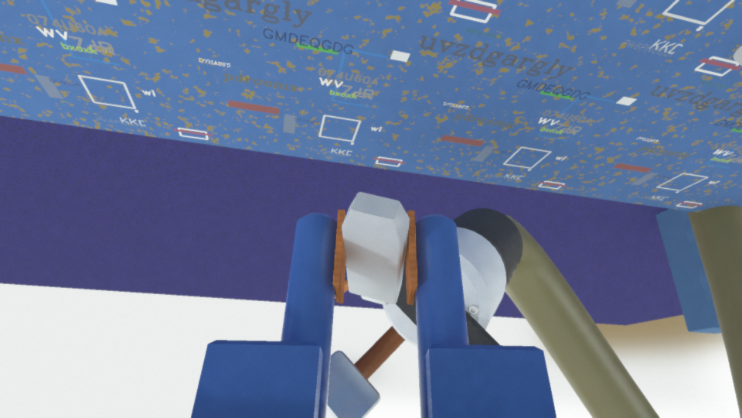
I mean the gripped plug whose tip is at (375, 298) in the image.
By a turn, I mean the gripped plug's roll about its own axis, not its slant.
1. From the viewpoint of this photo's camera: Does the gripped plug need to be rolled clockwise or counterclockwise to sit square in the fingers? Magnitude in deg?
15° counterclockwise
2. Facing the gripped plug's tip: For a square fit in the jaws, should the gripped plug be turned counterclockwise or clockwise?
clockwise
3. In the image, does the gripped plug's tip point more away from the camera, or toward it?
away
